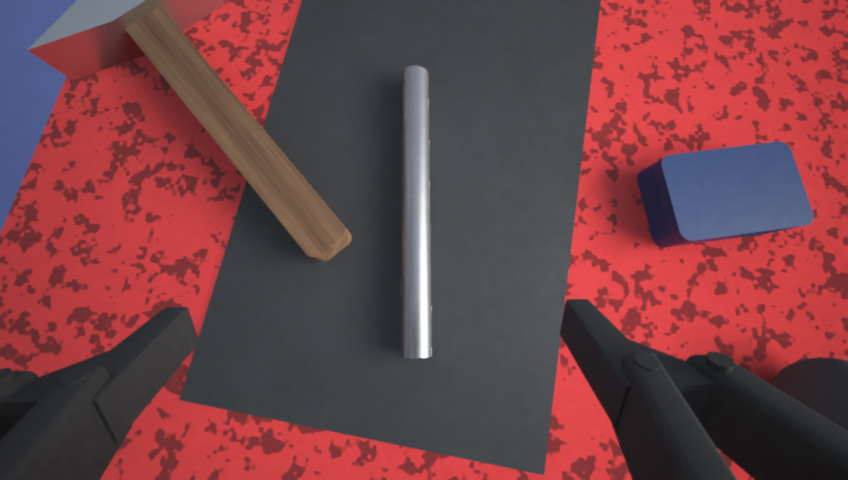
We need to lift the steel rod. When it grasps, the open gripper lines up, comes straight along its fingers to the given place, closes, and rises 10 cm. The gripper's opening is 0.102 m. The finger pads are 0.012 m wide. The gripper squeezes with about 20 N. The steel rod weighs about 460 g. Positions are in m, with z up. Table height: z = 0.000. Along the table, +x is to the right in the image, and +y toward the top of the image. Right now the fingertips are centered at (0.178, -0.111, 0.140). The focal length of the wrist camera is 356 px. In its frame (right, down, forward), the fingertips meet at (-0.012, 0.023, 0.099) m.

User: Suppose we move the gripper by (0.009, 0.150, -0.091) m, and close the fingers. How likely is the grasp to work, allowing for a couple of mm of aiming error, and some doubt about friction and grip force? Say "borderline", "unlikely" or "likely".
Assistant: unlikely

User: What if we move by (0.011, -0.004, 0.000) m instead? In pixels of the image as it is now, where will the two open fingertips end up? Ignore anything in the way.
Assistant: (233, 342) and (603, 333)

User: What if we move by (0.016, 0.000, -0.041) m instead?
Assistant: (300, 320) and (560, 314)

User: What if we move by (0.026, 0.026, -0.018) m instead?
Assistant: (312, 243) and (609, 238)

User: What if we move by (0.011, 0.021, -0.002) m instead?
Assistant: (244, 249) and (589, 244)

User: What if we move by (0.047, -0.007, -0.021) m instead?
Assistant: (373, 343) and (675, 336)

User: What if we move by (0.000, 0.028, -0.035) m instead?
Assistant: (258, 245) and (521, 240)

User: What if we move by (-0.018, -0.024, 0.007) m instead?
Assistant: (92, 427) and (509, 415)
